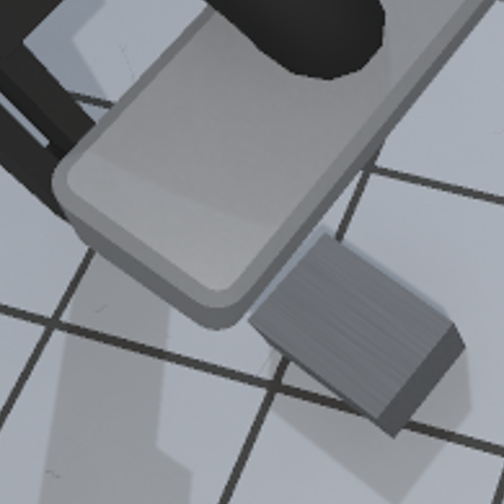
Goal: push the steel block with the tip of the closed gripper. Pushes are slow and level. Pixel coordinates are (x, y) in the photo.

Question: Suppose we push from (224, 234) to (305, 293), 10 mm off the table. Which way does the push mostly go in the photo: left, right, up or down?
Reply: right

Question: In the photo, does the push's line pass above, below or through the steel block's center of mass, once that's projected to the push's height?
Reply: Through it

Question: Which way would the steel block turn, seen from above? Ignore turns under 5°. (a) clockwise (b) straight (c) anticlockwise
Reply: b
